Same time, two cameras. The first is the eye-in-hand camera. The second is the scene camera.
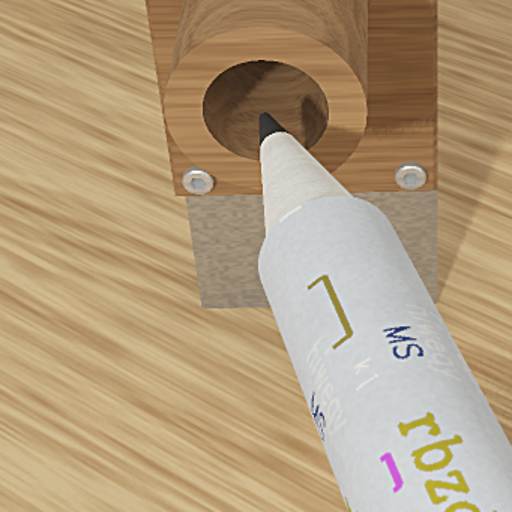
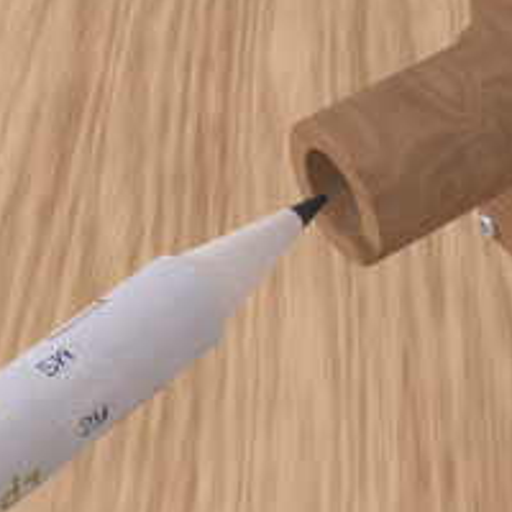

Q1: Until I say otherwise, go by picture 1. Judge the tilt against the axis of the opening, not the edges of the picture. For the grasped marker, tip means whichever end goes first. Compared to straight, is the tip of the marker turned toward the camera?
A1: No
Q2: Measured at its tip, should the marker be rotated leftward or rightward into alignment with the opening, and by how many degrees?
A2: Rightward, 15.3°
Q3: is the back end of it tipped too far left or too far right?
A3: right
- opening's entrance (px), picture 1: [265, 112]
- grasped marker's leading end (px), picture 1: [264, 117]
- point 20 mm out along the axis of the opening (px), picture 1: [257, 198]
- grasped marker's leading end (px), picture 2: [324, 197]
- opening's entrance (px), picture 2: [332, 194]
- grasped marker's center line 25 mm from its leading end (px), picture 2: [232, 266]
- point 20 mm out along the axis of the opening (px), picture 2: [241, 242]
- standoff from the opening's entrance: 1.9 mm
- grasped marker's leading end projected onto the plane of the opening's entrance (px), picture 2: [332, 192]
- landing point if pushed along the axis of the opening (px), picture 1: [265, 110]
